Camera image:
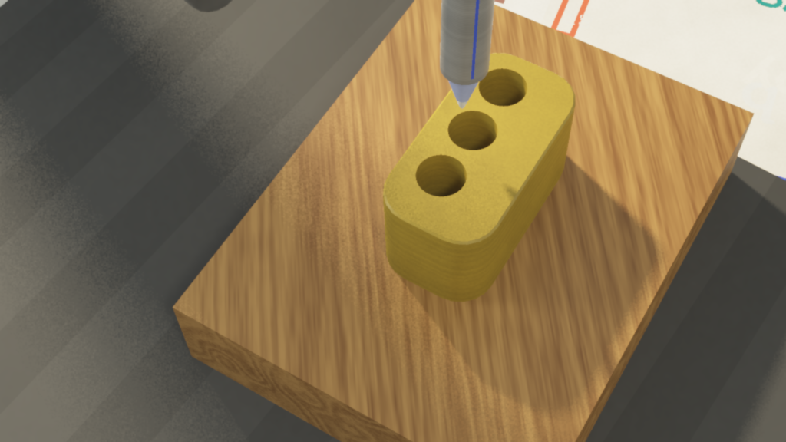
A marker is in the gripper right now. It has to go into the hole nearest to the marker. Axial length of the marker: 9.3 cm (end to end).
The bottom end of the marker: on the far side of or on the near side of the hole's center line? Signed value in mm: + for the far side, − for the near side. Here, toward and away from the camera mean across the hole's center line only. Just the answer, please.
-3.9
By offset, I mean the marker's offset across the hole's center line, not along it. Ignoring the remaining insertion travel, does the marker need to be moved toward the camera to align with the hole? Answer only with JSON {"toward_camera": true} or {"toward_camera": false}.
{"toward_camera": false}
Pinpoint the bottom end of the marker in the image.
(462, 106)
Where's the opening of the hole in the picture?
(472, 130)
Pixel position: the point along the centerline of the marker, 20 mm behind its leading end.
(464, 62)
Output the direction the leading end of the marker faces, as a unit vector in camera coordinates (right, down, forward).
[0.02, 0.53, 0.85]
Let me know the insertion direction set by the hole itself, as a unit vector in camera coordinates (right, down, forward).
[0.02, 0.54, 0.84]
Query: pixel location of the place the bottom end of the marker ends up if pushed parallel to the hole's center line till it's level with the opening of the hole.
(460, 140)
